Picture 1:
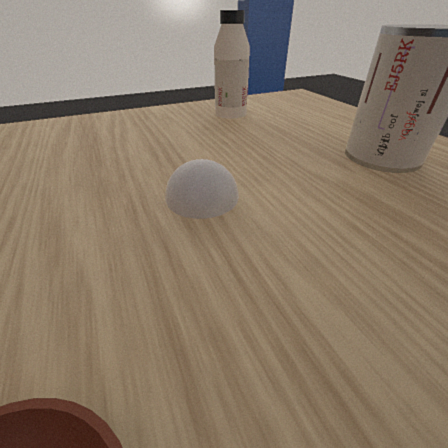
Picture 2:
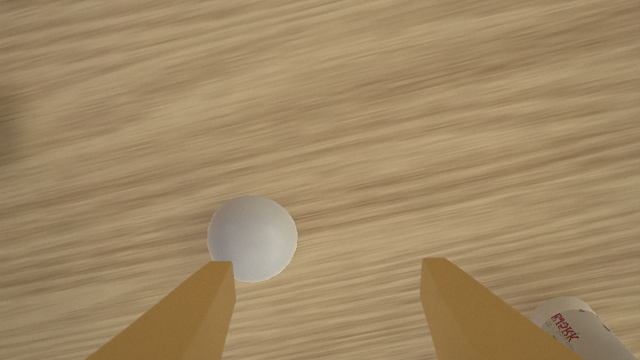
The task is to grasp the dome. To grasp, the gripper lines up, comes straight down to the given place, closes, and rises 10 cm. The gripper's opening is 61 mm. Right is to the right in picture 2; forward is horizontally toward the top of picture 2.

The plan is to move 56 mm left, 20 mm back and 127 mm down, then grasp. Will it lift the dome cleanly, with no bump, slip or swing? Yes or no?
No

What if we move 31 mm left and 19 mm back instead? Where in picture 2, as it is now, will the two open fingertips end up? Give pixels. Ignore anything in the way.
(147, 326) and (325, 324)

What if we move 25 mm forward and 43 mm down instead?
(250, 165) and (403, 162)

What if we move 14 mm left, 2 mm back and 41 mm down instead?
(218, 229) and (365, 226)

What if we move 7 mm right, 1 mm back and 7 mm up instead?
(251, 294) and (446, 291)
